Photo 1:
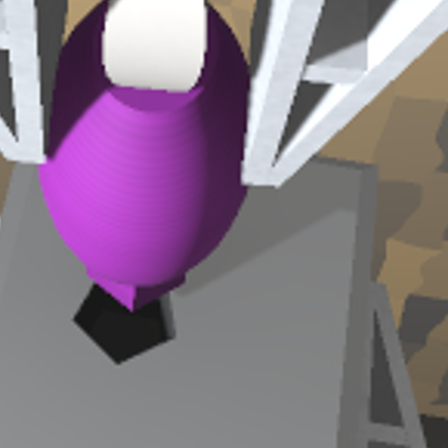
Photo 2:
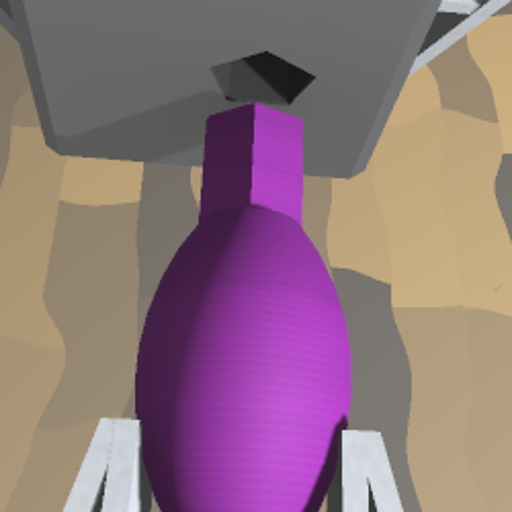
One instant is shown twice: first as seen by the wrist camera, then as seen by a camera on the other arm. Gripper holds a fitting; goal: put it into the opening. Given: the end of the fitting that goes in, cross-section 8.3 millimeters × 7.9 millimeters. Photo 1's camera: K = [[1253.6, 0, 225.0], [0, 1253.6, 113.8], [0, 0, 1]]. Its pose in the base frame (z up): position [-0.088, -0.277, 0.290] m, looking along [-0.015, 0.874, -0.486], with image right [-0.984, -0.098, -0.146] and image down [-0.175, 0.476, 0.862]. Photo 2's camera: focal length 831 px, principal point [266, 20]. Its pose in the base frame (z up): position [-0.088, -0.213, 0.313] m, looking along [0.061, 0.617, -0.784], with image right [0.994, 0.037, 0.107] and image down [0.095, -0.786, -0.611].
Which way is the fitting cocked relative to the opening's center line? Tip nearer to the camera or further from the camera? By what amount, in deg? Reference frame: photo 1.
Nearer, 4°
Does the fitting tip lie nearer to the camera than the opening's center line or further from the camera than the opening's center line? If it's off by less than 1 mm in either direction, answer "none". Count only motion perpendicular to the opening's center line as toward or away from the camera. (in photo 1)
Further
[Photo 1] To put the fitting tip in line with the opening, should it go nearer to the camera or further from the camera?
Nearer
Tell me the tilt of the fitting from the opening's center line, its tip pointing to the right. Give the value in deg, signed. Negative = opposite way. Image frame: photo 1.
1
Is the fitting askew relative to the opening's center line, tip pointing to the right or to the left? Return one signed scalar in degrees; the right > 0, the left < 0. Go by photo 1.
1
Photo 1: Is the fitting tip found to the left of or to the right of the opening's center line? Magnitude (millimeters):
Right, 0.4 mm
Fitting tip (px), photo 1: [136, 267]
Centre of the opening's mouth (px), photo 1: [127, 312]
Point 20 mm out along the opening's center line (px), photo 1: [137, 207]
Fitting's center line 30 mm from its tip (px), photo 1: [154, 55]
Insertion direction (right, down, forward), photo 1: [-0.10, 0.52, 0.85]
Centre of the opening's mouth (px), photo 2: [261, 81]
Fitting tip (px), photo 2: [255, 123]
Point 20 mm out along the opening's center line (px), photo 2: [248, 318]
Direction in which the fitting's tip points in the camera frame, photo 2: [0.03, -0.85, 0.53]
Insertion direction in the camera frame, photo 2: [0.04, -0.81, 0.58]
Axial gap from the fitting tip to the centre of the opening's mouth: 2.4 mm
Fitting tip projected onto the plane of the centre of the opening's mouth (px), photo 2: [256, 99]
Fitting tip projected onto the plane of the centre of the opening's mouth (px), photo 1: [135, 278]
